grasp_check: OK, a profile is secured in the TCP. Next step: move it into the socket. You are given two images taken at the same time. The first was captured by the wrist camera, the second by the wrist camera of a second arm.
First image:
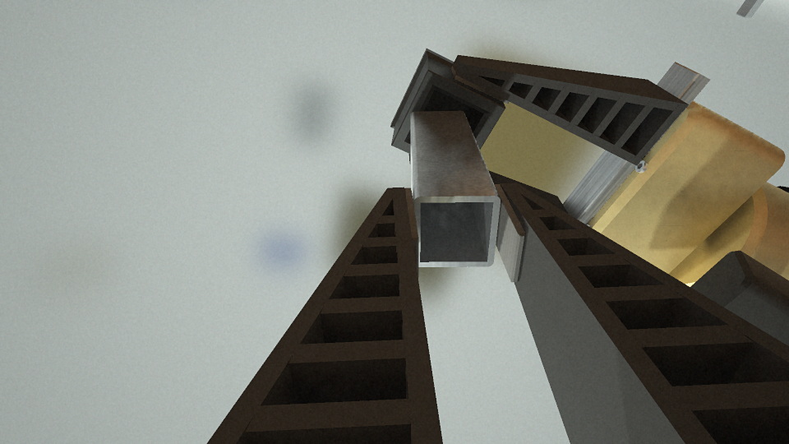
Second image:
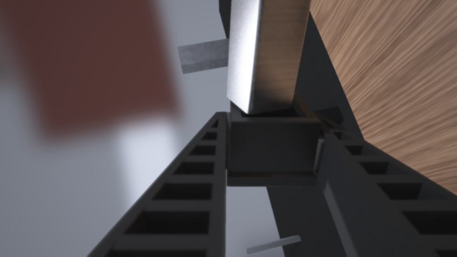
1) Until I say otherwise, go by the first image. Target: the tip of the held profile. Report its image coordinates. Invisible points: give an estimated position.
[437, 137]
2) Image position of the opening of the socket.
[446, 127]
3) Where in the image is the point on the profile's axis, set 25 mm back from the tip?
[441, 163]
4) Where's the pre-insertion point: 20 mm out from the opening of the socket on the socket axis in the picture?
[448, 148]
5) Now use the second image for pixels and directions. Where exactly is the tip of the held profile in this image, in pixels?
[257, 101]
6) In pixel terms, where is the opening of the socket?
[269, 105]
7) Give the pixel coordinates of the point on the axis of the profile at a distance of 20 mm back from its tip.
[263, 51]
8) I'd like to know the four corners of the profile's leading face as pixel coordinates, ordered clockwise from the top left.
[225, 95], [264, 90], [292, 107], [248, 114]
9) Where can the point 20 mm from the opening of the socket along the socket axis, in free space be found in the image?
[273, 54]
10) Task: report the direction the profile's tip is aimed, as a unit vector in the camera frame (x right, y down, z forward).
[-0.06, 0.88, 0.47]
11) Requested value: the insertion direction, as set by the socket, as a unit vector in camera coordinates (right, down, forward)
[0.00, 0.89, 0.45]
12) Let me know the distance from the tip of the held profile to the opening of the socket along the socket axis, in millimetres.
1.0
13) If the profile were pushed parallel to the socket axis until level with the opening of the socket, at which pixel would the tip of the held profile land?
[257, 103]
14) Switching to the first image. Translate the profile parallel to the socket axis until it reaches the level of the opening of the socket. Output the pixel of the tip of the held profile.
[436, 136]
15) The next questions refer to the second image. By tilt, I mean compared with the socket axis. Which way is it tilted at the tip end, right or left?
left
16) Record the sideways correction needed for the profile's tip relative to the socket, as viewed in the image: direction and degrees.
Right, 3°
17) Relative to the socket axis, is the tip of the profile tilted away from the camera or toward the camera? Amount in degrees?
1° away
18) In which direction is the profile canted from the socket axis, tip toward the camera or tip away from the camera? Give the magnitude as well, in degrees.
1° away
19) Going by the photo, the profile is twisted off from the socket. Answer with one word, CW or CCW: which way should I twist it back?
CW
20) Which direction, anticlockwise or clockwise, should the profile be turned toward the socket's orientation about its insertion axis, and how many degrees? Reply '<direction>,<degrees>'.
clockwise,26
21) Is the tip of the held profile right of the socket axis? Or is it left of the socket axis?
Left
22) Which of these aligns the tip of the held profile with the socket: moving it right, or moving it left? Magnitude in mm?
4.9 mm right
